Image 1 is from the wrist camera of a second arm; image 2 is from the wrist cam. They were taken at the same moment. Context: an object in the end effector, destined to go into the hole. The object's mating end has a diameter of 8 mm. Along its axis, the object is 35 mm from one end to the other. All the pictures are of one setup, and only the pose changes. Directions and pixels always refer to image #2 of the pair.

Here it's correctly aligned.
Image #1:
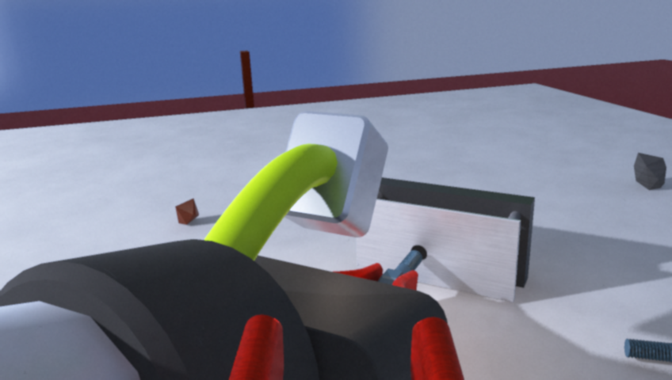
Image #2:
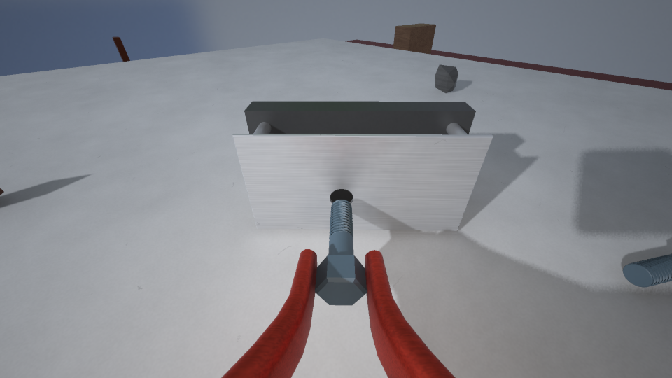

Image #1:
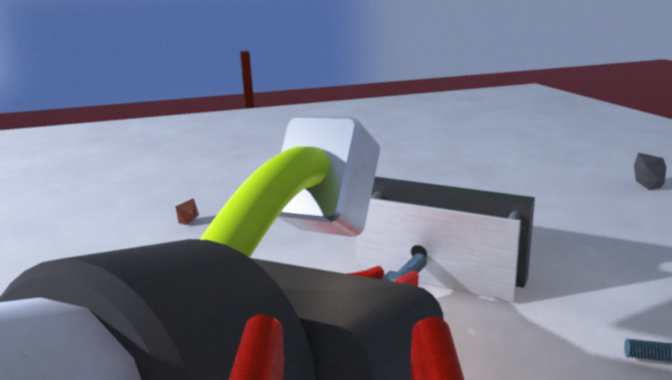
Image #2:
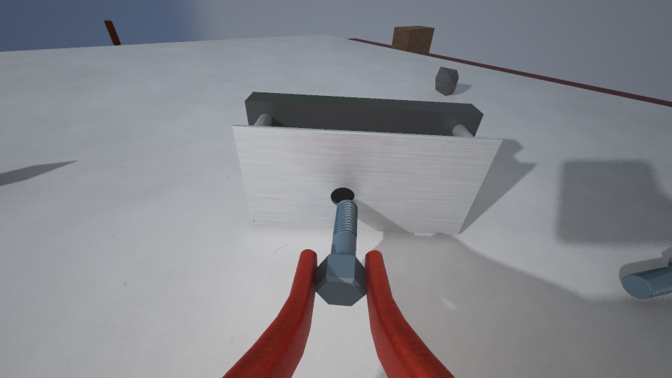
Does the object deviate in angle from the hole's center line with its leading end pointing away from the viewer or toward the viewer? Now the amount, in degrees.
away, 1°
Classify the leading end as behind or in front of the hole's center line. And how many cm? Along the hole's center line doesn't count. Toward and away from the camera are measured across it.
behind, 0.26 cm
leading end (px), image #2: (347, 207)
